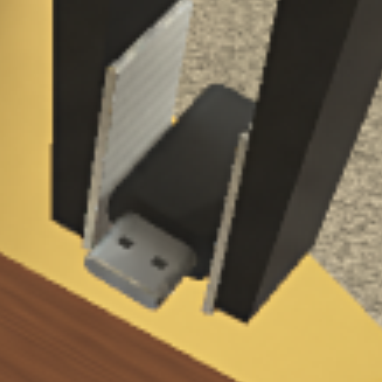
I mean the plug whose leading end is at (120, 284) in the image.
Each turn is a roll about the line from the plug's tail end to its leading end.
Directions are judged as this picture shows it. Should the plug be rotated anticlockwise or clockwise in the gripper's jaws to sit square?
anticlockwise
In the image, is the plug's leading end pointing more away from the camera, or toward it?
toward
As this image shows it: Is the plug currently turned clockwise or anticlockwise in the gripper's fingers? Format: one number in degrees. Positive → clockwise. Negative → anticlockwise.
6
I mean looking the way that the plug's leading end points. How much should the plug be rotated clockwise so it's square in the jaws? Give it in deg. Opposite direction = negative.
6
